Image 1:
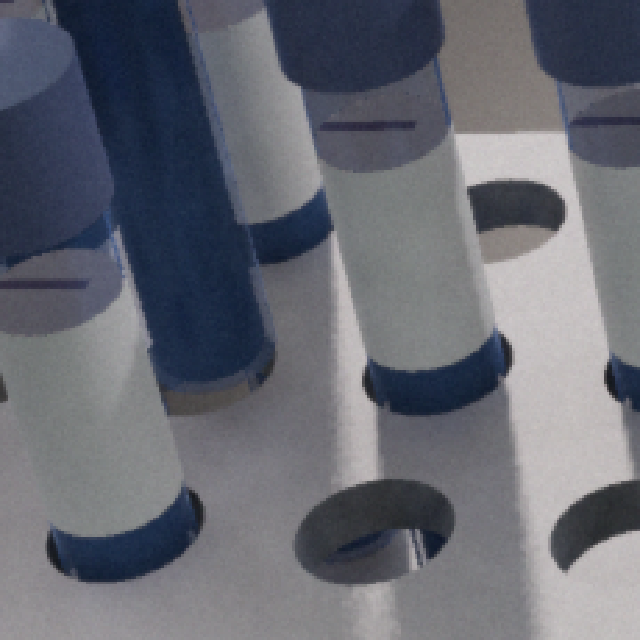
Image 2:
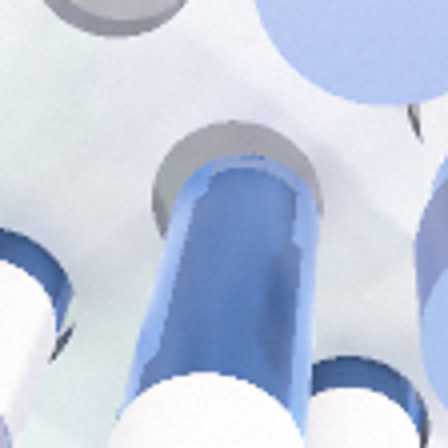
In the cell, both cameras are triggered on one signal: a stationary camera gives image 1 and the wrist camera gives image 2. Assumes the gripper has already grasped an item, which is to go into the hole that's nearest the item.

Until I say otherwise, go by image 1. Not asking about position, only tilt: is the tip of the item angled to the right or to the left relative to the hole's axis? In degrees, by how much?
0°
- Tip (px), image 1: (214, 357)
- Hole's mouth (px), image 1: (201, 368)
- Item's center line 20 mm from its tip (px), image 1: (168, 192)
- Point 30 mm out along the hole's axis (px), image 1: (131, 117)
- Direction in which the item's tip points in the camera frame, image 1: [0.14, 0.83, 0.55]
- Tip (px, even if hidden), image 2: (246, 220)
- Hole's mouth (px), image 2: (237, 202)
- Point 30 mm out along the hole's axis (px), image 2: (212, 340)
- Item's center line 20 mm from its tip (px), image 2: (232, 308)
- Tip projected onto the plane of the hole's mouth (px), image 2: (247, 216)
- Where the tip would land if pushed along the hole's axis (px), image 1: (216, 366)
